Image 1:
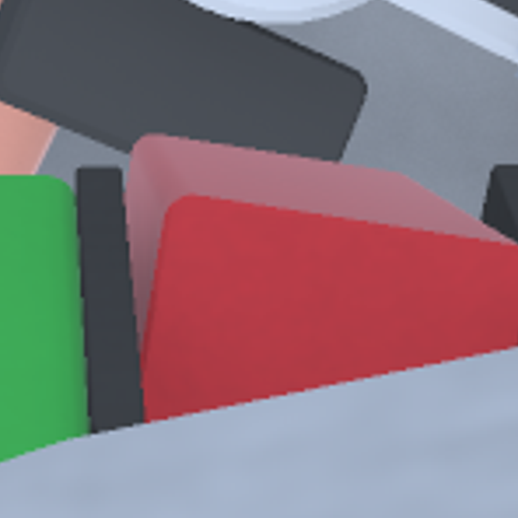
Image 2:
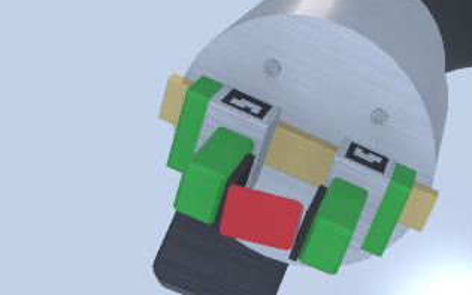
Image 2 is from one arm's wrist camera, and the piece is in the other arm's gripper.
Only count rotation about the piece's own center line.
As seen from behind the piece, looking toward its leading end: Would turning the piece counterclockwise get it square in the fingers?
yes

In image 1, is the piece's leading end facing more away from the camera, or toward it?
away

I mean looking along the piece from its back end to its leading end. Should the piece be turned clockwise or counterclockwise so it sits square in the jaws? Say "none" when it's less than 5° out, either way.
counterclockwise

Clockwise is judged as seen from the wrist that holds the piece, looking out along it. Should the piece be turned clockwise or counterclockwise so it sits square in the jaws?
counterclockwise
